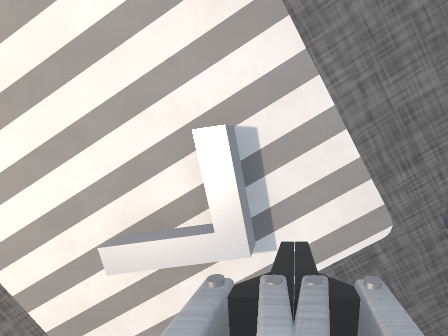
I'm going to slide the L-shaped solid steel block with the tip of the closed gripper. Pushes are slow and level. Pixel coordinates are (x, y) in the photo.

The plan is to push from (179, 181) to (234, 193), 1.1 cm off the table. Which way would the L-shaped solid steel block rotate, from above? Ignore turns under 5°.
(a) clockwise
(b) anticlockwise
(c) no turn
a
